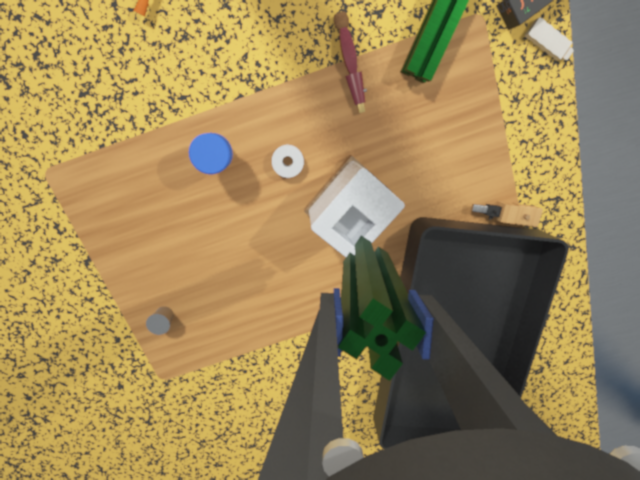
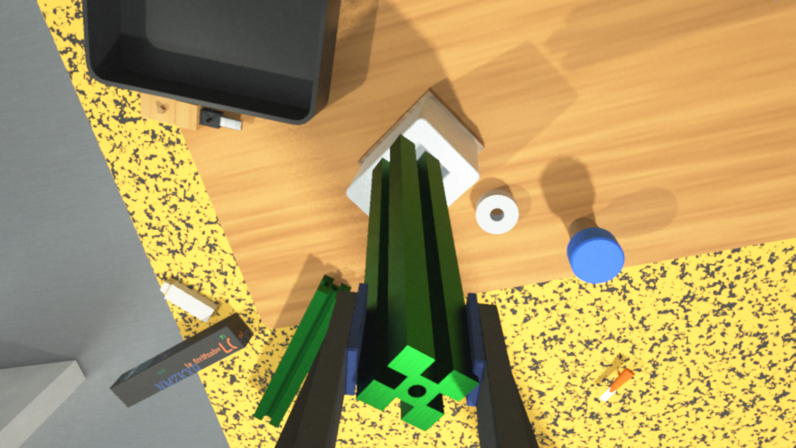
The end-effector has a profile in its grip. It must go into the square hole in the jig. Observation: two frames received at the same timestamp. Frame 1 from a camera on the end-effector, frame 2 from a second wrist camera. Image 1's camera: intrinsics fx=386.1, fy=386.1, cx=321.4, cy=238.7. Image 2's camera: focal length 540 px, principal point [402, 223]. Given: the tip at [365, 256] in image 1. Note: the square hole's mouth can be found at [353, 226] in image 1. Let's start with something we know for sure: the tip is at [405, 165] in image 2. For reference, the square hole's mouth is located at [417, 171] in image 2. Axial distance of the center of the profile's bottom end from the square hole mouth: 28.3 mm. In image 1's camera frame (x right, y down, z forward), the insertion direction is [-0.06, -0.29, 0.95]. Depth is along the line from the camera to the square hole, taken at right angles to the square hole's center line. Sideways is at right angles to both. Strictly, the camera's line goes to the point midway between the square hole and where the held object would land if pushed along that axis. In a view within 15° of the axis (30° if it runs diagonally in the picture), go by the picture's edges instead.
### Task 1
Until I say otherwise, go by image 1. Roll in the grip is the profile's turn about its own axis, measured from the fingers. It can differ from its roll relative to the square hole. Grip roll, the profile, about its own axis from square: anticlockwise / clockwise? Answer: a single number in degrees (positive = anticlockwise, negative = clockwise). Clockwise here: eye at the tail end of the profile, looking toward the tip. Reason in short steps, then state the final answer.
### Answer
Across its tip, its midline runs from [352, 248] to [378, 265]
Square in the fingers, that would run from [349, 256] to [381, 257]
So it's rolled about 32° clockwise
Answer: -32

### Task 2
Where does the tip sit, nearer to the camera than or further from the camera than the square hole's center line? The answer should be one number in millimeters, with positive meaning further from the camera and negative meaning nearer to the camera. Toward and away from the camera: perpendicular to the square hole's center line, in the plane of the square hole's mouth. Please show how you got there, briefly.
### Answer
Image 1: tip at [365, 256], square hole at [353, 226]
Image 2: tip at [405, 165], square hole at [417, 171]
Let g be the gap along the axis, d the offset away from image 1's camera, and s the offset to the right in image 1
s ≈ -2.3 mm
In image 1 it looks 19.9 mm out along the axis: 0.3 g + 0.95 d + 0.01 s = 19.9
In image 2 it looks -1.3 mm out along the axis: 0.32 g - 0.74 d + 0.59 s = -1.3
Solving: g = 28.1 mm, d = 12.1 mm
Answer: 12.1

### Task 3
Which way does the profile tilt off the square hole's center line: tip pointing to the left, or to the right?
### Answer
right

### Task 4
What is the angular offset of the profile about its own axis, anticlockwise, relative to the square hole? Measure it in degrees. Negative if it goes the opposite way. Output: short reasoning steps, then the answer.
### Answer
Across its tip, its midline runs from [352, 248] to [378, 265]
Matched to the square hole, that would run from [353, 246] to [377, 267]
So it's rolled about 8° anticlockwise
Answer: 8

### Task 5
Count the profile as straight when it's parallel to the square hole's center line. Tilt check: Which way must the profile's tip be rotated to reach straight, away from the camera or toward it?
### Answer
The tip must be rotated 10° toward the camera.

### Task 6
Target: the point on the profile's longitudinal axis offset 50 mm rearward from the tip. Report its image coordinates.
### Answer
[369, 279]

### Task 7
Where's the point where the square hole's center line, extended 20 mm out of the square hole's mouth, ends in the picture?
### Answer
[358, 235]

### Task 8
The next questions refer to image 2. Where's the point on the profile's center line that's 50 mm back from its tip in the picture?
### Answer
[408, 228]

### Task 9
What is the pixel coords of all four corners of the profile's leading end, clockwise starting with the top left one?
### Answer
[400, 133], [439, 160], [410, 194], [372, 170]

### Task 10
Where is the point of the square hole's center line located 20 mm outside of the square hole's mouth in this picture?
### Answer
[414, 185]

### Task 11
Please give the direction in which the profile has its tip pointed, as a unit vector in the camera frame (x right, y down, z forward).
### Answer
[-0.02, -0.52, 0.86]

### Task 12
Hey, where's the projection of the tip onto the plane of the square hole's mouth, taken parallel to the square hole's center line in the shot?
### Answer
[412, 147]

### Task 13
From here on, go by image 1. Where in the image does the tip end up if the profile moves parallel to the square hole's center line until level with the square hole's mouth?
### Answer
[358, 243]

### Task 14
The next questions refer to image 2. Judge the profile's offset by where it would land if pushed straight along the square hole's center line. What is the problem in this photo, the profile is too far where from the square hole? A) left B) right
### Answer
A

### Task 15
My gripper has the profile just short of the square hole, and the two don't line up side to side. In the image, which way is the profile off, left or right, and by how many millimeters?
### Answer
Left, 6.0 mm

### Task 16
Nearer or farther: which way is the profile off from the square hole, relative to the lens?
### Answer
Nearer
